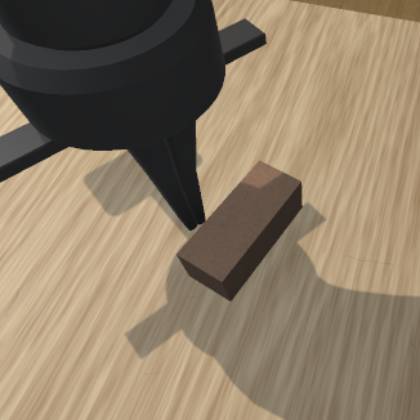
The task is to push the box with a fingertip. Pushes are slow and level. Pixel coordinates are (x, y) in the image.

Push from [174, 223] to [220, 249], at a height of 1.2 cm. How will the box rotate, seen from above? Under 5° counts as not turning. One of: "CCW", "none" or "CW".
CCW
